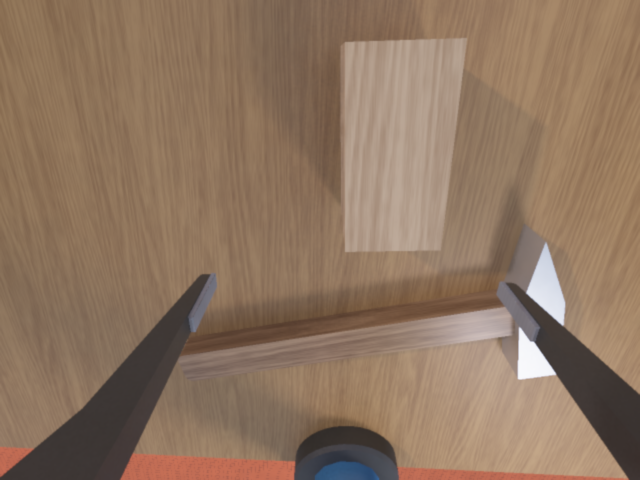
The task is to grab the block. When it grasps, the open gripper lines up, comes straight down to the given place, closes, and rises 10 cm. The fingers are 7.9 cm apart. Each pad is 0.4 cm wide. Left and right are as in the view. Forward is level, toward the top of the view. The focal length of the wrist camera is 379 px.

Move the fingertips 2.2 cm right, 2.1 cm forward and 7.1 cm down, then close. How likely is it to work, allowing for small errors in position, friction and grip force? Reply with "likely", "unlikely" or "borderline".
borderline

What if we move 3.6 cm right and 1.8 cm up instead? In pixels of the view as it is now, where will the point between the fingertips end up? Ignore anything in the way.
[511, 324]

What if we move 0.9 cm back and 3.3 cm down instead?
[349, 256]

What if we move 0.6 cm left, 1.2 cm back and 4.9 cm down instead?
[333, 243]

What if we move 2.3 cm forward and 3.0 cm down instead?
[353, 175]

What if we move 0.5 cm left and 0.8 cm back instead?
[340, 307]

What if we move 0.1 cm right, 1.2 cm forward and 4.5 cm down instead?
[353, 191]

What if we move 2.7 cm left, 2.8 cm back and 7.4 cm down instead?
[288, 251]
